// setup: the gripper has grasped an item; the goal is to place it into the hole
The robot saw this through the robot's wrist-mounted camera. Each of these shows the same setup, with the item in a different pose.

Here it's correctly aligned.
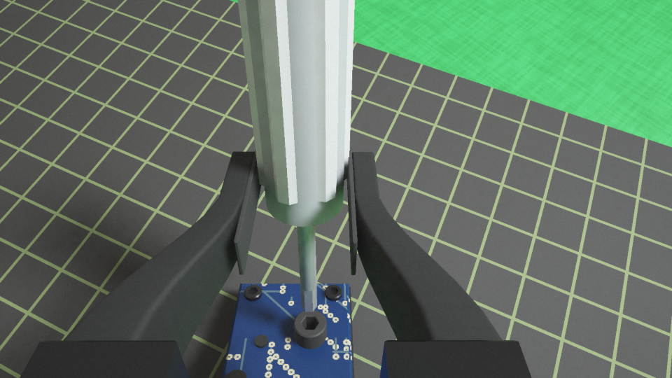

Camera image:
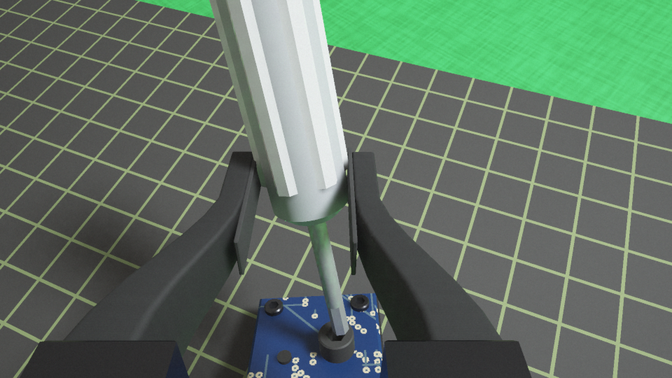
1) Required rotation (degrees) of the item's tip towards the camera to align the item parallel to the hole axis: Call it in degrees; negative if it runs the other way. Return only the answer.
-7

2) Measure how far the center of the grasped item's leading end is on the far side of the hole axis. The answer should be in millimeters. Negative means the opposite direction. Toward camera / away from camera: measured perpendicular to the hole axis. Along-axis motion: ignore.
-1.4

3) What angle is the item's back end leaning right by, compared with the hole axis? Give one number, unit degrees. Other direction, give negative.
-6

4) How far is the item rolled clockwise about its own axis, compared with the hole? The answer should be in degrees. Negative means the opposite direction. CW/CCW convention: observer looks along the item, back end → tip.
0

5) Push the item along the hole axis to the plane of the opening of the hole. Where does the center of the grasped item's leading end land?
(341,337)

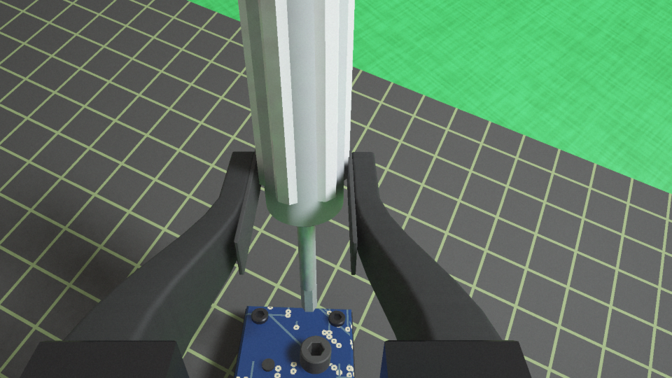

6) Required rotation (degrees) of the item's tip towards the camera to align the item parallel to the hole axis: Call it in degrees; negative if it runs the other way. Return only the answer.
0

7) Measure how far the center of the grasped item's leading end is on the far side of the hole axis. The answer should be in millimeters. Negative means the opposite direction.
0.9

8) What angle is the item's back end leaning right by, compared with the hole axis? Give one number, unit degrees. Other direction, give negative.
-3

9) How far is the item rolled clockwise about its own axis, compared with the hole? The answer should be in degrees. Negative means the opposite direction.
0

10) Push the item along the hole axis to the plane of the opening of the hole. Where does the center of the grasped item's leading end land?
(307,345)

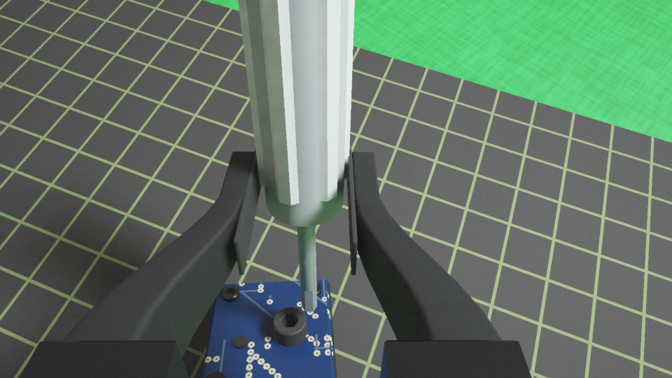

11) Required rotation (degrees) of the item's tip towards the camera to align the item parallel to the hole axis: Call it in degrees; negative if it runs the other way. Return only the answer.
0

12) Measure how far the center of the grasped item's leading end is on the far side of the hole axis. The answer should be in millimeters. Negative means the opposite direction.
0.0

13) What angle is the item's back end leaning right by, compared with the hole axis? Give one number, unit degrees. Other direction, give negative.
0

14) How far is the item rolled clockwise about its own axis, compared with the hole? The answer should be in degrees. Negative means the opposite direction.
2

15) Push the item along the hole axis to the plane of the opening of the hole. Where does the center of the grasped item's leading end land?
(309,318)

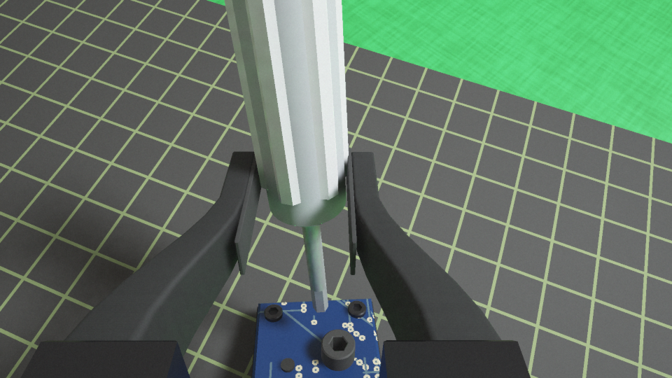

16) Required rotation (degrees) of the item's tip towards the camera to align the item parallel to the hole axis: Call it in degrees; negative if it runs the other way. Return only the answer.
0

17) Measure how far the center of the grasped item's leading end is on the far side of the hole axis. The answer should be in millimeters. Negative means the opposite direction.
7.1

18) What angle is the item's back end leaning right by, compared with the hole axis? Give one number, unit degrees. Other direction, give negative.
-4

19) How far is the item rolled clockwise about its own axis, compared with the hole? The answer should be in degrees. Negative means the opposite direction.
0

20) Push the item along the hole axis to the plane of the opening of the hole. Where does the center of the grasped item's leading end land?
(321,323)

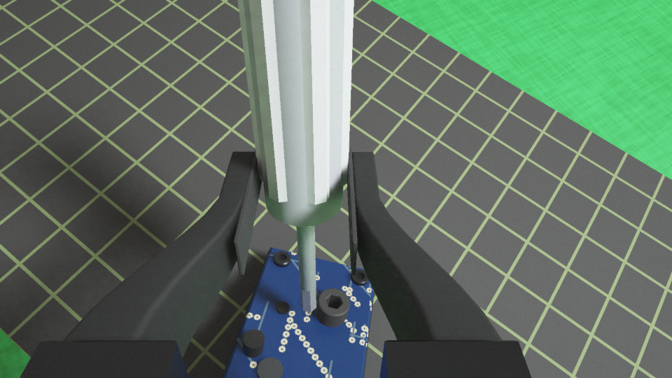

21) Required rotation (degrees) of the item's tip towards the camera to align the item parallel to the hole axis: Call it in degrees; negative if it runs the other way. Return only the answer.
-1

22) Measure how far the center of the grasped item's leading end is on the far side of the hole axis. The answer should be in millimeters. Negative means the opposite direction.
-5.7

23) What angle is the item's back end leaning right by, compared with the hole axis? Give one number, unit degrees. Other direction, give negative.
-9

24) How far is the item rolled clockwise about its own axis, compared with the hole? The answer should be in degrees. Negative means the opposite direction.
4

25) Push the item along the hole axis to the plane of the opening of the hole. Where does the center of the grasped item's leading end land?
(308,310)

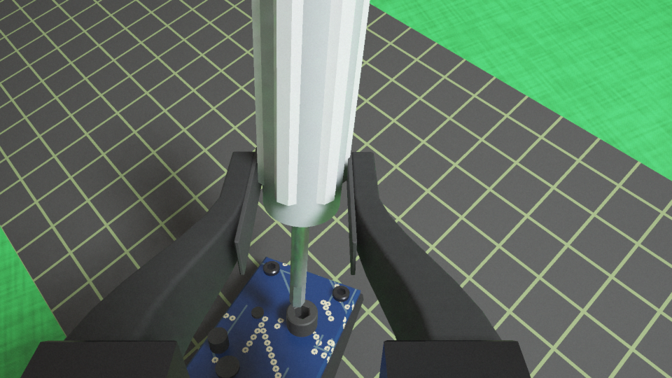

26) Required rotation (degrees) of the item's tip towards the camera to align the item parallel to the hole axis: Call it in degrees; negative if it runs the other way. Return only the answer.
1

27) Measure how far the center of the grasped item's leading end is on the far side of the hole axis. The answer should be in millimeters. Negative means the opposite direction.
-3.9

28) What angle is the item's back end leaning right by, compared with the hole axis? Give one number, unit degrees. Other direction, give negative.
2

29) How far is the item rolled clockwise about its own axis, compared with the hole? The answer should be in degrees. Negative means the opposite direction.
-23

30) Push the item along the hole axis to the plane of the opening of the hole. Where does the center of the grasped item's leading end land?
(297,322)

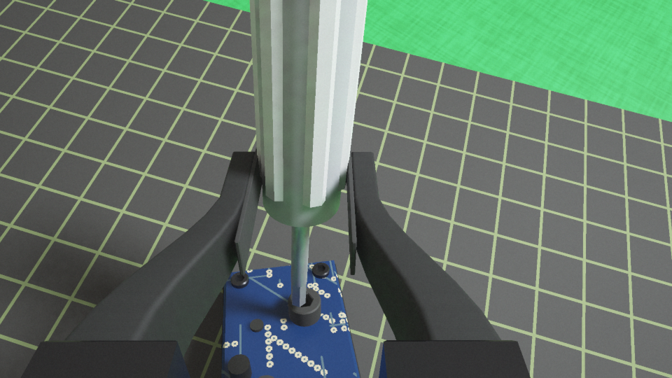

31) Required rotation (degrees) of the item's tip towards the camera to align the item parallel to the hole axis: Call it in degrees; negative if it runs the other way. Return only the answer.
3

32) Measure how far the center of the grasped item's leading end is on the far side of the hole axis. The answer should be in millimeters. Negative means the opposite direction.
-2.1

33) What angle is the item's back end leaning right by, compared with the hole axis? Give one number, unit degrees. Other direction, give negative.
3

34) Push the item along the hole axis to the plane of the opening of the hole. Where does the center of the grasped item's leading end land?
(298,306)
